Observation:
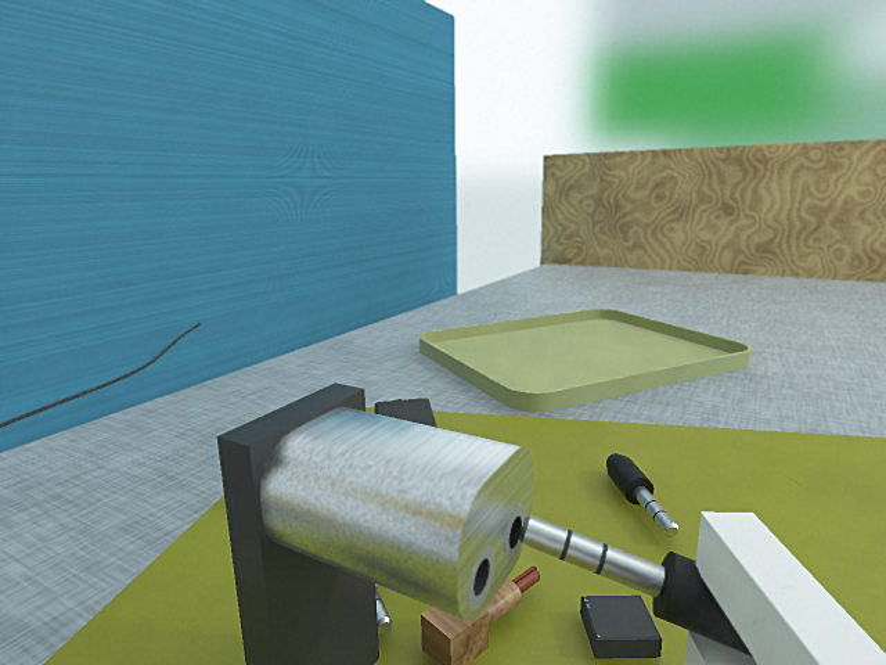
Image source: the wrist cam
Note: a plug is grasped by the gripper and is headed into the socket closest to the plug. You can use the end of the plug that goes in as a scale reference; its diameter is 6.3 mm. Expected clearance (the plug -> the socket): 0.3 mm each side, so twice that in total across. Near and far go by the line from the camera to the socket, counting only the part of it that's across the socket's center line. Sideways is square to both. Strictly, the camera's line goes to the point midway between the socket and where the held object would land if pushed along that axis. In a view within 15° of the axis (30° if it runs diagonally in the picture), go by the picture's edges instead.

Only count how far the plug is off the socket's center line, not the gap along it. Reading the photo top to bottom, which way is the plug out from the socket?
Toward the top
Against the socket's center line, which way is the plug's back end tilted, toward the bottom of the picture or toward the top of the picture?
Down
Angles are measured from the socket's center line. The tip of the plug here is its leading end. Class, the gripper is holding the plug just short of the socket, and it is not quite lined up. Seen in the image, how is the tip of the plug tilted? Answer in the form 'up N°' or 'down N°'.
up 4.7°
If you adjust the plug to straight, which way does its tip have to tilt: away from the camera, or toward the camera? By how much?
Away from the camera, 19.2 degrees
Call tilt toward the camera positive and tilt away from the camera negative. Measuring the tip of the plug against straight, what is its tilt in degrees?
+19.2°
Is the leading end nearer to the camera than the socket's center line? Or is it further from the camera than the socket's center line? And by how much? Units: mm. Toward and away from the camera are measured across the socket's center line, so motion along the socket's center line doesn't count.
Further, 0.4 mm
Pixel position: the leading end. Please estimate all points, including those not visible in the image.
(522, 527)
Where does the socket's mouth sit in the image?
(515, 532)
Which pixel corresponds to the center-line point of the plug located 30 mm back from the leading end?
(663, 583)
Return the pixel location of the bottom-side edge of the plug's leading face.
(518, 537)
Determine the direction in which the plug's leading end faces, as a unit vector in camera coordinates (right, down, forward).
[-0.93, -0.31, 0.21]
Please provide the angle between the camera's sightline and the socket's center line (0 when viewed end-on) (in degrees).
71.6°
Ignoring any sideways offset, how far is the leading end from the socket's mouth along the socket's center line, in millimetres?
1.1 mm
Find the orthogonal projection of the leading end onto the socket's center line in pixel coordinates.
(520, 533)
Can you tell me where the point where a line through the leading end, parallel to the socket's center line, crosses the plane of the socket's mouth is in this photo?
(517, 526)
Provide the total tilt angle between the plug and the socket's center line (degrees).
19.8°
